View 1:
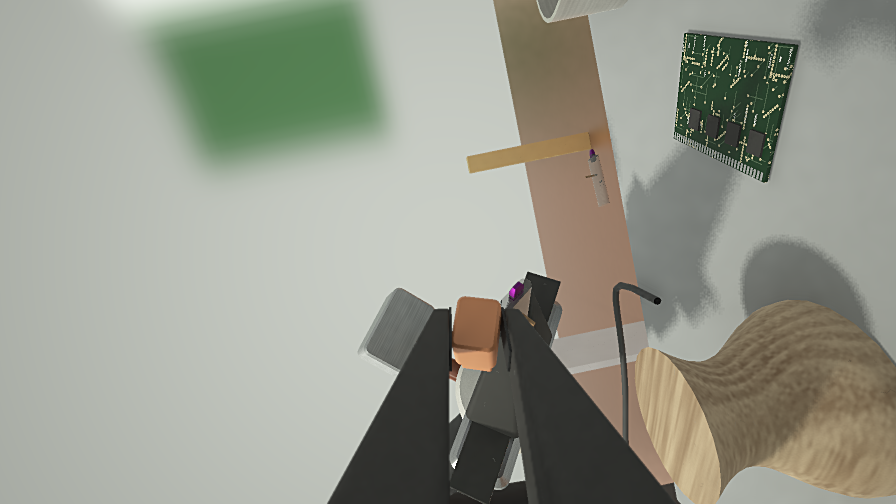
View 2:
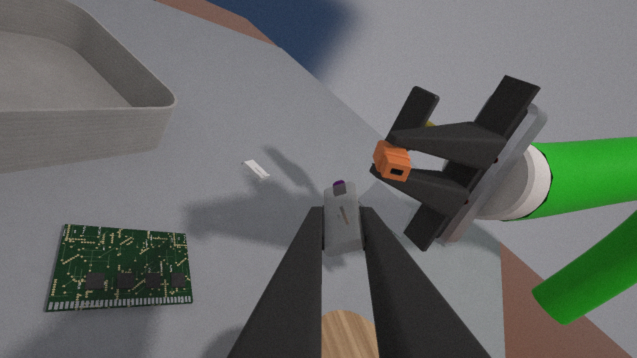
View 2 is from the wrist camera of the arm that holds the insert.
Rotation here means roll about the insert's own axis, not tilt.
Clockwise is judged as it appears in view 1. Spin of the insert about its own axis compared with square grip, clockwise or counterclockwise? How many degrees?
20 deg clockwise

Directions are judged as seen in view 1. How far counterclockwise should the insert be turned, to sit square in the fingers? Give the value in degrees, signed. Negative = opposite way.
20

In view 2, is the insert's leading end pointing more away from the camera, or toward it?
Away

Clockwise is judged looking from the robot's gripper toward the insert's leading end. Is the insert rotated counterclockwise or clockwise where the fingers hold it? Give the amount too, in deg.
20 deg counterclockwise

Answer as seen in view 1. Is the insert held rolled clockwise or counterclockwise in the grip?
Clockwise
